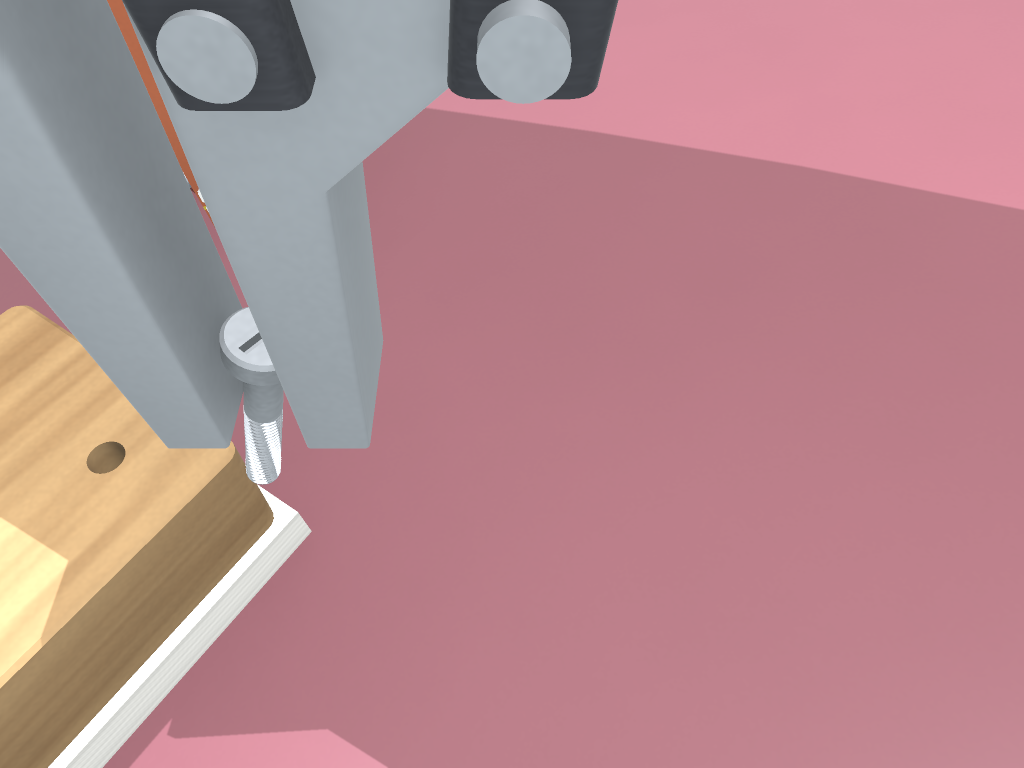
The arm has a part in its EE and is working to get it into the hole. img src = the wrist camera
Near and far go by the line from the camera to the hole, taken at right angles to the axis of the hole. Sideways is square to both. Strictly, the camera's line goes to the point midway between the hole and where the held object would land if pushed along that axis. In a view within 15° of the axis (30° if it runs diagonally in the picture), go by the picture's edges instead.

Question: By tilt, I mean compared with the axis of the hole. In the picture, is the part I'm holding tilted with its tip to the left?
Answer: Yes
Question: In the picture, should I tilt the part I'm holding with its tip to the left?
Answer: No
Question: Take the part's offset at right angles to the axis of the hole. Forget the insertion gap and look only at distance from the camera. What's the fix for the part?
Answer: Move it away from the camera.
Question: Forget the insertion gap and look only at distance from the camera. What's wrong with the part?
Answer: Too close to the camera.
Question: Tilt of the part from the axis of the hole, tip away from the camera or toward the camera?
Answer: away
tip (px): [263, 470]
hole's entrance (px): [106, 457]
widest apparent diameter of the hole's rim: 41 px
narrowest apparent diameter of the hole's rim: 29 px
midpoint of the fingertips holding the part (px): [280, 390]
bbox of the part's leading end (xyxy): [245, 455, 280, 485]
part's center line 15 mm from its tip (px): [263, 404]
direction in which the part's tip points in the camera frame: [-0.26, 0.55, 0.79]
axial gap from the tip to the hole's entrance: 9.5 mm
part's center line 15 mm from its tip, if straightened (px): [224, 399]
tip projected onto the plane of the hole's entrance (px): [283, 506]
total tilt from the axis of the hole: 15 degrees
